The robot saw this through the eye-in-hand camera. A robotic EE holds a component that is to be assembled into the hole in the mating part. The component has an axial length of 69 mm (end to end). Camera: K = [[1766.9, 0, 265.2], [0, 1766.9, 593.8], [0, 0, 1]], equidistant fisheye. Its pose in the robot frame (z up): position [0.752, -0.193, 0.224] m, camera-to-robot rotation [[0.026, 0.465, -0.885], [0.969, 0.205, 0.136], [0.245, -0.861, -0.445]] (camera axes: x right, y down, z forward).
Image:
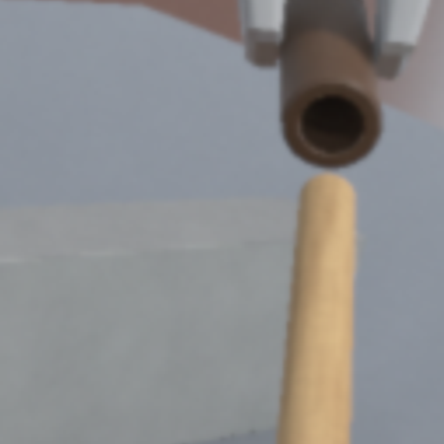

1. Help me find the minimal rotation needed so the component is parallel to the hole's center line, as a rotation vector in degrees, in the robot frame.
[1, 3, 4]
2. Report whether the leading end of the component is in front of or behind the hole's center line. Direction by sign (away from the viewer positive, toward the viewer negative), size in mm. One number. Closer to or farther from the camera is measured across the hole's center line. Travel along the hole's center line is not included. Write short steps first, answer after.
Tip at (327, 199), hole at (332, 125)
Gap along the axis ≈ 14.7 mm
Pushed straight in, it lands at (321, 117)
Its miss has a component of 8.9 px toward the viewer
Scale that way ≈ 11.41 px/mm
Offset = 8.9 / 11.41 = 0.8 mm
So: -0.8
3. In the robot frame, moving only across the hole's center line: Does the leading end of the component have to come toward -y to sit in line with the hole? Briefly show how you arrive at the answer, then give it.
Move to the right ≈ 0.8 mm, along [0.04, 0.94, 0.33]
Move away from the viewer ≈ 0.8 mm, along [-0.20, 0.33, -0.92]
y: 0.8 × 0.94 + 0.8 × 0.33 = 1.0 mm
So: no
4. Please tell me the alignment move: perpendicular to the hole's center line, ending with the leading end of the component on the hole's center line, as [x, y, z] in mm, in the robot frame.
[-0.1, 1.0, -0.4]
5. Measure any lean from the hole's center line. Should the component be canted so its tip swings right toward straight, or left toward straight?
Left
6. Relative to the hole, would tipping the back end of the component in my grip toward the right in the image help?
Yes
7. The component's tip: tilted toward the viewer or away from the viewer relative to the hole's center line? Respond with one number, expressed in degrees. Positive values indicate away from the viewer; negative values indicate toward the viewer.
4
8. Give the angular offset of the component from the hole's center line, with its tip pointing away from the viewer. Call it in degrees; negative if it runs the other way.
4
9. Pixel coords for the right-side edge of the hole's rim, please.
(364, 123)
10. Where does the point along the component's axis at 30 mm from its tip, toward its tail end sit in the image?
(315, 404)
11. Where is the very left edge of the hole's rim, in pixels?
(299, 127)
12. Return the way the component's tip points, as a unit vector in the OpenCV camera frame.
[0.05, -0.58, 0.81]
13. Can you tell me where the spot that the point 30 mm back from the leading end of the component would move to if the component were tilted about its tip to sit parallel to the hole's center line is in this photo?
(344, 432)
